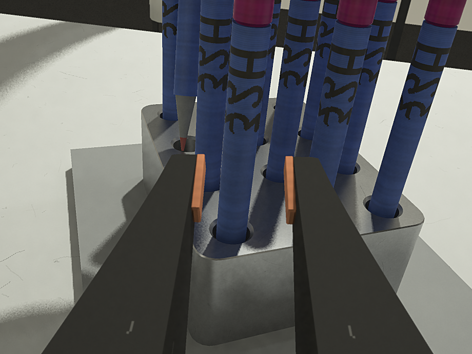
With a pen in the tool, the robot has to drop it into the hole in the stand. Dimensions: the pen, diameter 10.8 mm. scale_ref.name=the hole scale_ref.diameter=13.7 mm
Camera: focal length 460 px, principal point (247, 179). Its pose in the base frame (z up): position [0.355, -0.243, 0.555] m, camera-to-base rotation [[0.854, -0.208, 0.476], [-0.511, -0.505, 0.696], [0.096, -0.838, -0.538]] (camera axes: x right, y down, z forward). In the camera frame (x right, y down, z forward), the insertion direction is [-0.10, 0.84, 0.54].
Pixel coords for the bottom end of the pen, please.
(182, 150)
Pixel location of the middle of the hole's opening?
(187, 143)
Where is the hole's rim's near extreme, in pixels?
(187, 150)
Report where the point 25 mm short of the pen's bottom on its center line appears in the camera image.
(185, 95)
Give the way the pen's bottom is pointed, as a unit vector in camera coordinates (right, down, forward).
[-0.09, 0.97, 0.24]
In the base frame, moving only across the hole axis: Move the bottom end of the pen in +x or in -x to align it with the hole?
+x
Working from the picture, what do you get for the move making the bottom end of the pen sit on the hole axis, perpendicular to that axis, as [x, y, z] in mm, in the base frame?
[5.3, 5.8, 0.0]
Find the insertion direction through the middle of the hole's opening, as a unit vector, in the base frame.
[0.00, 0.00, -1.00]
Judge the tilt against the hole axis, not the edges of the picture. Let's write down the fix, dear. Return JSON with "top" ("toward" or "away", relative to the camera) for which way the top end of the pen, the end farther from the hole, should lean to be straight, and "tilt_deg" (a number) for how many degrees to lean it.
{"top": "toward", "tilt_deg": 18}
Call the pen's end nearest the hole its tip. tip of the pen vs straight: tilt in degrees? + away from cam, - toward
-18°
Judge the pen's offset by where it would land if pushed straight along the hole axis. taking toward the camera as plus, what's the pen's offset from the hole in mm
+7.5 mm
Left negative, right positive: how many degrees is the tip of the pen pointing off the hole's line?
-2°
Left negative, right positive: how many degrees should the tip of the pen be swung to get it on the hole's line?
2°
